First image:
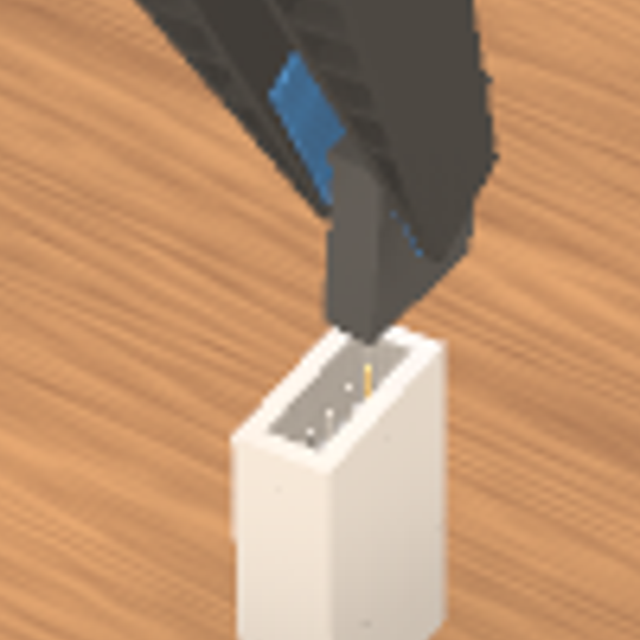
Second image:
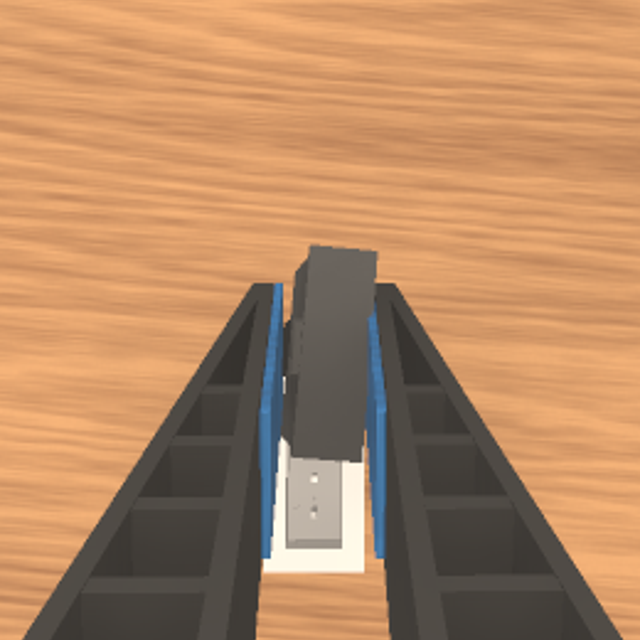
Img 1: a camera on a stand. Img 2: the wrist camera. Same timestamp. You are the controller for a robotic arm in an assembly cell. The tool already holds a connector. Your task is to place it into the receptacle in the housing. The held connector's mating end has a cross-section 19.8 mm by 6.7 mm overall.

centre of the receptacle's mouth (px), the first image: [339, 389]
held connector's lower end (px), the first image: [396, 288]
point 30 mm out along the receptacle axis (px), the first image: [335, 180]
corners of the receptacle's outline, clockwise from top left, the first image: [358, 329], [411, 349], [319, 451], [265, 430]
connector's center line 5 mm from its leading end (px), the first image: [399, 256]
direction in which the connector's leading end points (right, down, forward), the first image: [-0.04, 0.77, 0.63]
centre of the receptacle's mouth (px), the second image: [314, 462]
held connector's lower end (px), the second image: [313, 354]
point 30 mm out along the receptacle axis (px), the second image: [312, 474]
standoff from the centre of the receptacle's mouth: 5.5 mm
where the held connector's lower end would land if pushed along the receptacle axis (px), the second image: [314, 356]
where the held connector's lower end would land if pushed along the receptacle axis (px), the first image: [397, 325]
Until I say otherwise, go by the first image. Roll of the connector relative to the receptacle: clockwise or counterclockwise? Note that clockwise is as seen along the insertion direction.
clockwise
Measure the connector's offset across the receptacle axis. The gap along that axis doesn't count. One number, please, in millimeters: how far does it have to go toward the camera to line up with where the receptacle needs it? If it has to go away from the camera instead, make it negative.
+11.1 mm
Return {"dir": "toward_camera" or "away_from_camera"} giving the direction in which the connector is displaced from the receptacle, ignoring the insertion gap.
{"dir": "away_from_camera"}
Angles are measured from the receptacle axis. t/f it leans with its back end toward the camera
true
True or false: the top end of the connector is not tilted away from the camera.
True
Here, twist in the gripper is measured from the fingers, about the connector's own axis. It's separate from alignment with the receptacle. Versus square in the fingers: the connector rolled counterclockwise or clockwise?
clockwise
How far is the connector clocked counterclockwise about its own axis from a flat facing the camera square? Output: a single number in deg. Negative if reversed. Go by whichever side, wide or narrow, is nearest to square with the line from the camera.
-32
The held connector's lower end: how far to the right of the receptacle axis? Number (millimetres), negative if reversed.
6.7
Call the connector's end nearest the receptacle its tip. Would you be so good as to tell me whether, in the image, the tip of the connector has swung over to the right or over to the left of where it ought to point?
It has swung 4° over to the left.
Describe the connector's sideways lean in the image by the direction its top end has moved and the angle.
Right, 4°
